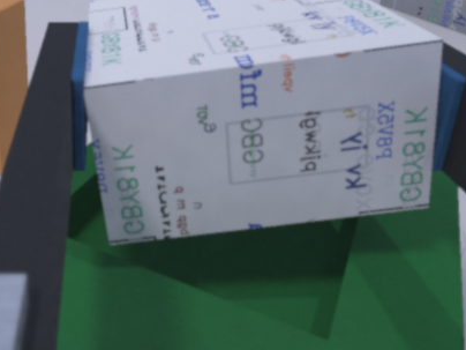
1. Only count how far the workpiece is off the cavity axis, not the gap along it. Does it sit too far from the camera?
Yes.
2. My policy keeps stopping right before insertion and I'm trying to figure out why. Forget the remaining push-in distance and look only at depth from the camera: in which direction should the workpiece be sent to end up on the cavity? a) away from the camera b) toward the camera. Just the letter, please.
b
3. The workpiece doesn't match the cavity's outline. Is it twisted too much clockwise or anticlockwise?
anticlockwise
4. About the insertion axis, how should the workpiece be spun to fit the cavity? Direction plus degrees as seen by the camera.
CW 30°
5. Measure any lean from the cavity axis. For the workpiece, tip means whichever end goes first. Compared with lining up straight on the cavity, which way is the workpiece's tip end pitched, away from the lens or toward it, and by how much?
Away from the lens, 3°
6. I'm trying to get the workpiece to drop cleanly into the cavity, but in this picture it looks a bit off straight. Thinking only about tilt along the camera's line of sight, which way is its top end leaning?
Toward the camera
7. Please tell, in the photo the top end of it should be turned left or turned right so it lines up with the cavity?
right
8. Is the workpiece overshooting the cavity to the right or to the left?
right
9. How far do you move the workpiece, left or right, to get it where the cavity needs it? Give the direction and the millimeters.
2.5 mm left
